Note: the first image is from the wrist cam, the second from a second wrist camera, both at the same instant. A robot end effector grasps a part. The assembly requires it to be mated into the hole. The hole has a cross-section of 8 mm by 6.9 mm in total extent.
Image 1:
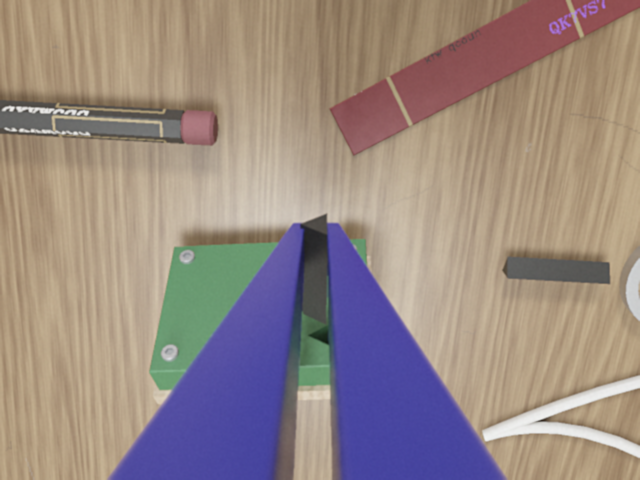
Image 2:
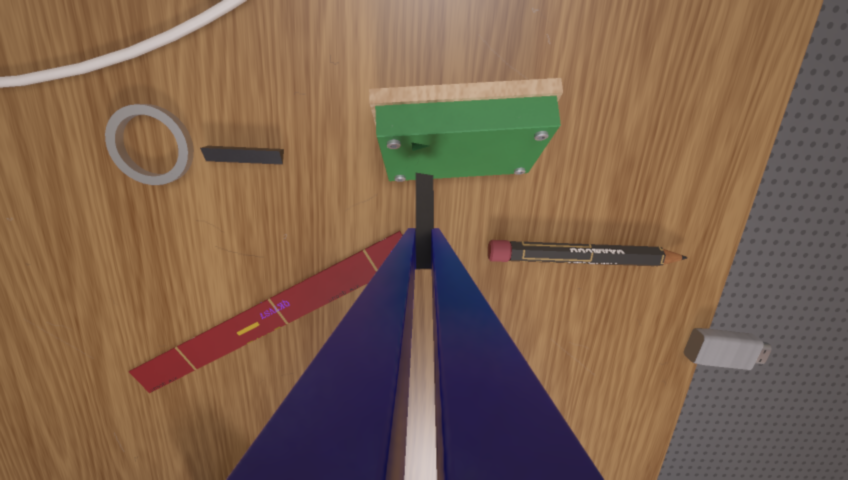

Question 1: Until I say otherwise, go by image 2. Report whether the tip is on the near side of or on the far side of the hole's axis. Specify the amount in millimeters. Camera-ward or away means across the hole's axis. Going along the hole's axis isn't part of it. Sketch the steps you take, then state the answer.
Image 2: tip at (421, 175), hole at (418, 146)
Image 1: tip at (318, 314), hole at (323, 335)
Let g be the gap along the axis, d the offset away from image 2's camera, and s the offset to the right in image 2
s ≈ 0.6 mm
In image 2 it looks 10.2 mm out along the axis: 0.91 g + 0.41 d = 10.2
In image 1 it looks 5.8 mm out along the axis: 0.52 g + 0.85 d + 0.07 s = 5.8
Solving: g = 11.3 mm, d = -0.1 mm
Answer: Near side, 0.1 mm
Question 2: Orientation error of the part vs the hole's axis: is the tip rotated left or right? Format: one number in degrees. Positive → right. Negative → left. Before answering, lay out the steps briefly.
Tip at (421, 175)
30 mm back along its center line: (421, 257)
If it were straight, that would be at (426, 256)
The difference has a component of 5.2 px left
At about 2.84 px/mm, that's 5.2 / 2.84 = 1.8 mm
Its back end leans asin(1.8 / 30) = 3° that way, so its tip points right
Answer: 3
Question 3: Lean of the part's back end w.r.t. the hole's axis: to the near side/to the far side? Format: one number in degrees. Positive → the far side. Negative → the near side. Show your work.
If it were straight, the part would be seen about 70° from end-on
It's seen about 75° from end-on
Its back end leans 75 - 70 = 5° to the far side, so its tip points to the near side
Answer: 5
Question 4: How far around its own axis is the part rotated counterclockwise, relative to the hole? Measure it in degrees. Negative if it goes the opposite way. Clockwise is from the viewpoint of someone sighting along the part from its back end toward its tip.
0
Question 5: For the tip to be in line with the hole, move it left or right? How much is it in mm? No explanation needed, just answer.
Left, 0.6 mm
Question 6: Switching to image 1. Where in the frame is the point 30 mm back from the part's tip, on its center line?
(318, 236)
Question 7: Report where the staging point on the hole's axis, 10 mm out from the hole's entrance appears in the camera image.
(321, 316)
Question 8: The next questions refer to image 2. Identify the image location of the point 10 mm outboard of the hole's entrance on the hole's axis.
(419, 172)
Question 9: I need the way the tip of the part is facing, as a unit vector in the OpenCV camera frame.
[0.00, -0.99, 0.11]
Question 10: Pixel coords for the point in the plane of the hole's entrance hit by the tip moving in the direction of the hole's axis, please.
(419, 146)
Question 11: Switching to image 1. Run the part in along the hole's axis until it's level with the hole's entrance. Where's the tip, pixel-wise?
(320, 335)
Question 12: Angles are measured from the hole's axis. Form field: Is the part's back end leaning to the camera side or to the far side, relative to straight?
The back end leans 5° to the far side.
